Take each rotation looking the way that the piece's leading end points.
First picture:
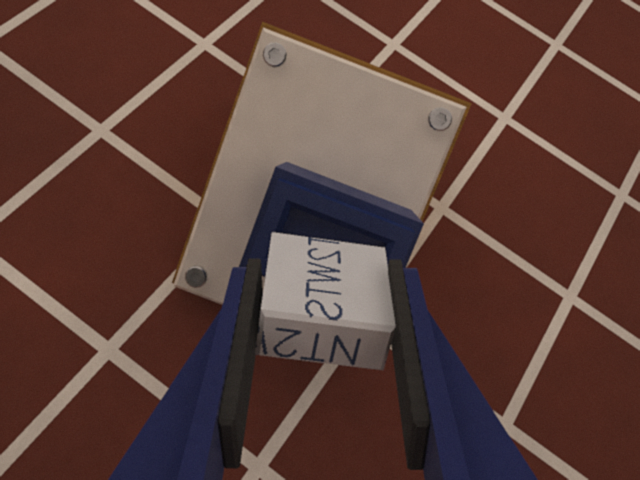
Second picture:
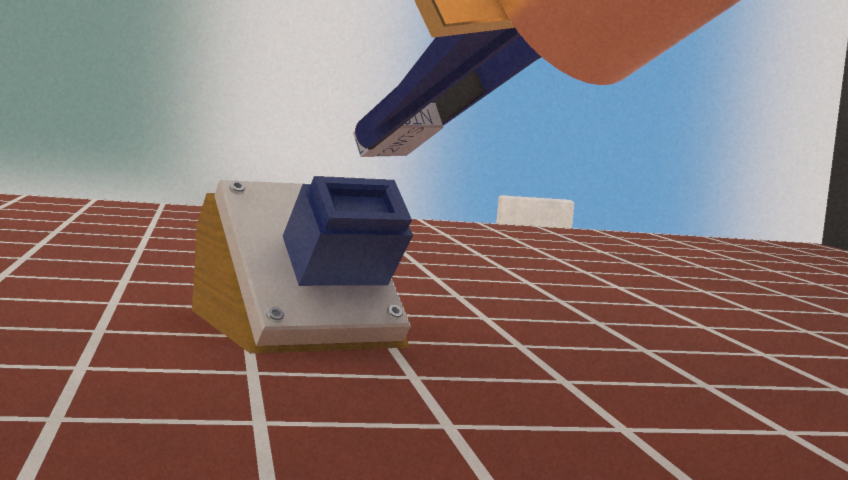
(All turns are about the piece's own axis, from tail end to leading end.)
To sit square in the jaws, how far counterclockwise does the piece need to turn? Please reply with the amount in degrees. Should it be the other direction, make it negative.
9
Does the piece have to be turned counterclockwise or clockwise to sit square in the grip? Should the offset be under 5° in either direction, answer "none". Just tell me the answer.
Counterclockwise
